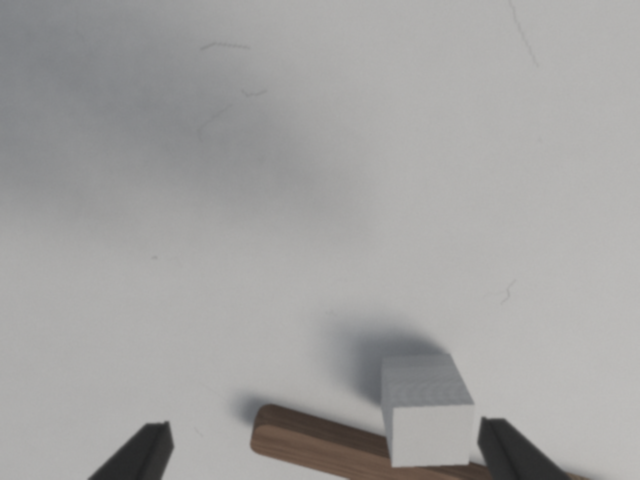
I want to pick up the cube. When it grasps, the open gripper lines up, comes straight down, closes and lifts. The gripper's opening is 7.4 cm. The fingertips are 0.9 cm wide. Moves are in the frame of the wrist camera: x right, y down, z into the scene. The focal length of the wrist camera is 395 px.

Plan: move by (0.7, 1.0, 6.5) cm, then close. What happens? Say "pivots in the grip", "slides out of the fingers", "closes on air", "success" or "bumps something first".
bumps something first
